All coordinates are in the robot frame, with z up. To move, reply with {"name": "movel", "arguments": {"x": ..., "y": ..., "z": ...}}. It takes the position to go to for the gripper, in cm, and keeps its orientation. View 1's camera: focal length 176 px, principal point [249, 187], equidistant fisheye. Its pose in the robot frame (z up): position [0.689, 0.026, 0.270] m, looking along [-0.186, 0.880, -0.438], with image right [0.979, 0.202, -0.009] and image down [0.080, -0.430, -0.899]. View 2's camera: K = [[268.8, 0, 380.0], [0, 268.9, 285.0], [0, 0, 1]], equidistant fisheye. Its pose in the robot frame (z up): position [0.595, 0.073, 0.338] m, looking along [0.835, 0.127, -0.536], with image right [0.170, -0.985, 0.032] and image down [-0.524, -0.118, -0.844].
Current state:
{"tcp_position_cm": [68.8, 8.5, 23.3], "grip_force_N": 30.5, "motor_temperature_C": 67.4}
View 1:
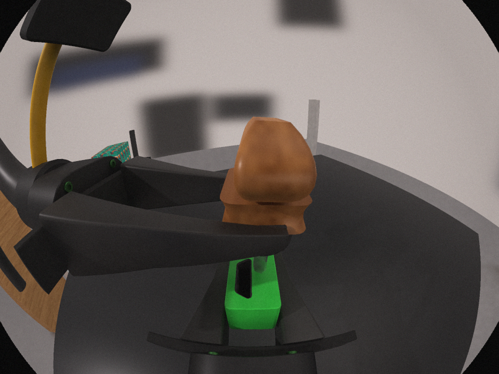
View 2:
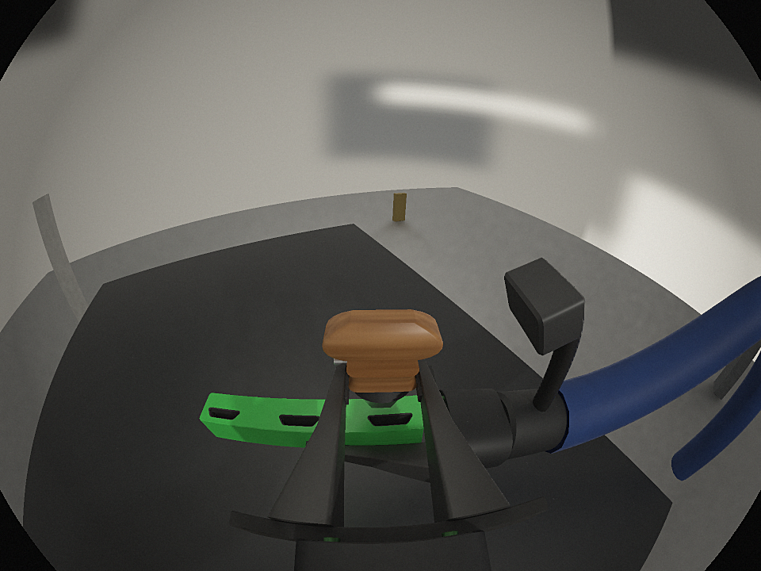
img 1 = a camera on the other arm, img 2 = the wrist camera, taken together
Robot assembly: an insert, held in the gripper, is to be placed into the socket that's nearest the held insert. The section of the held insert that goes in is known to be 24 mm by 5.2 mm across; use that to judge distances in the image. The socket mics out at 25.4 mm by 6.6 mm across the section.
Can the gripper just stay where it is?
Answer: {"name": "movel", "arguments": {"x": 68.8, "y": 8.5, "z": 23.3}}

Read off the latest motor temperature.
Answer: 67.4 C
